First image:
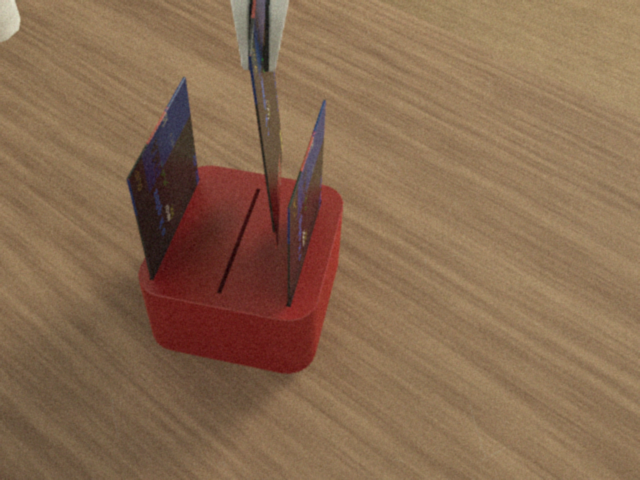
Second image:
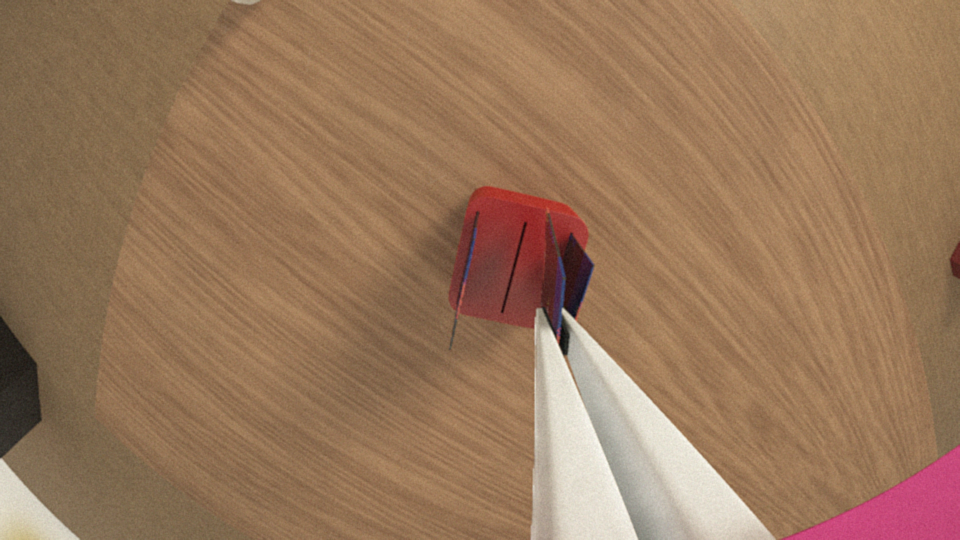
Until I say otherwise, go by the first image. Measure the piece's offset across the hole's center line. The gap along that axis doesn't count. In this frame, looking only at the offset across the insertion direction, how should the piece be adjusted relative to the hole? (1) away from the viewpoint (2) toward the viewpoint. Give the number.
2
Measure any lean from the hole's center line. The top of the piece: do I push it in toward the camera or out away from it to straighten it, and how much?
Out away from the camera, 2 degrees
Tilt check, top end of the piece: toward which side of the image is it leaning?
Left
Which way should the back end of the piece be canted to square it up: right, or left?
It should be canted right.
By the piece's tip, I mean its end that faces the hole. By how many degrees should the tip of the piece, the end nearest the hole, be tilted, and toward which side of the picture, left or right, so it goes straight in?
4° to the left
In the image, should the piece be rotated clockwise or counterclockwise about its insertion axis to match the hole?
clockwise
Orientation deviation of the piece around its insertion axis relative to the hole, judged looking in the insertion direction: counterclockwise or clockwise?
counterclockwise
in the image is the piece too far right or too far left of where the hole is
too far right
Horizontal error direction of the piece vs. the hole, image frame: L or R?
R
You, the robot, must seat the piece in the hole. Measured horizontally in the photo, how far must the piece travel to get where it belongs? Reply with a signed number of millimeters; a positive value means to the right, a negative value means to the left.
-16 mm
